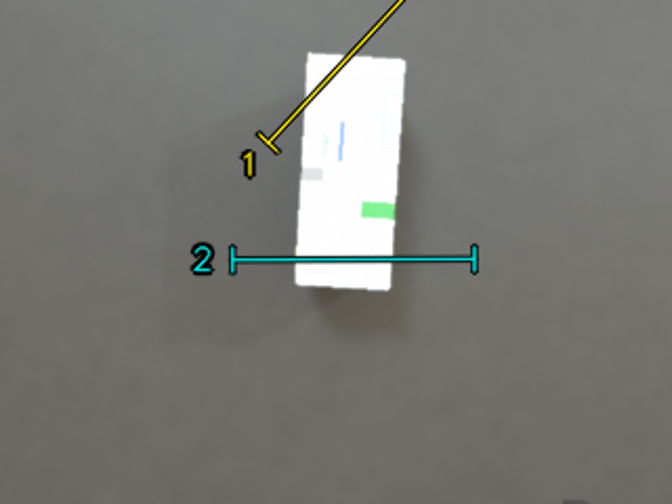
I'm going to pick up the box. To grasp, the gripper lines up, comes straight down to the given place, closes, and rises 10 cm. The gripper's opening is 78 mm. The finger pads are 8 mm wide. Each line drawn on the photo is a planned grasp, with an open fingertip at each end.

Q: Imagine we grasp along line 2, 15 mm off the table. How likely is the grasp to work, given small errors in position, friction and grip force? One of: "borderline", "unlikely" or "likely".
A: likely
